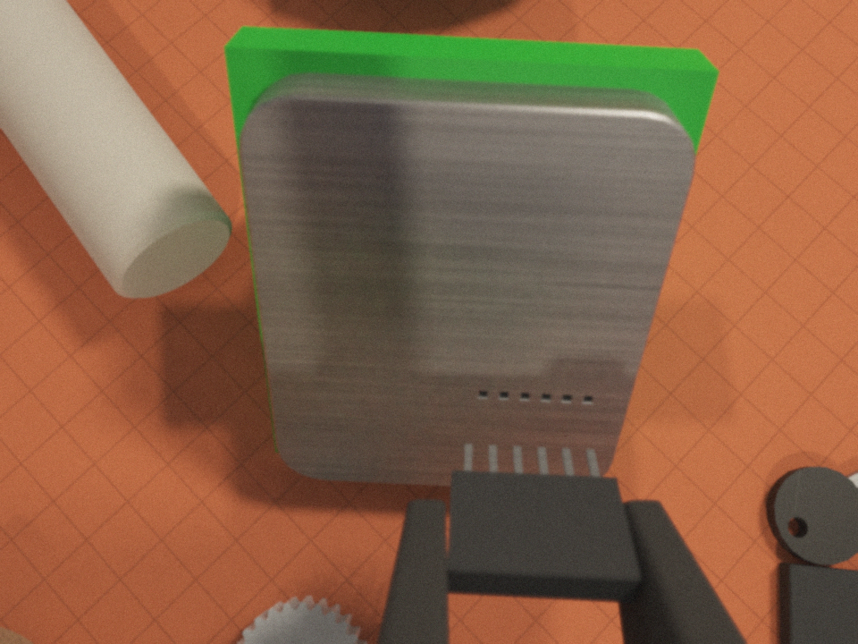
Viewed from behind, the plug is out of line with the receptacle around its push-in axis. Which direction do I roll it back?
Clockwise
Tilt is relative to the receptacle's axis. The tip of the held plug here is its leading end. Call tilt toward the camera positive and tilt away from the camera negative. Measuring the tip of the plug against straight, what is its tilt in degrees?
-6°
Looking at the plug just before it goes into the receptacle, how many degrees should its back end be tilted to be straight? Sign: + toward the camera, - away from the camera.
-6°
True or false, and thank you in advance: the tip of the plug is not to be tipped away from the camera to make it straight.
True
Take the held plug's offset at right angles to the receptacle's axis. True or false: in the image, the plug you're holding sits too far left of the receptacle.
True
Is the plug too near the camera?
Yes
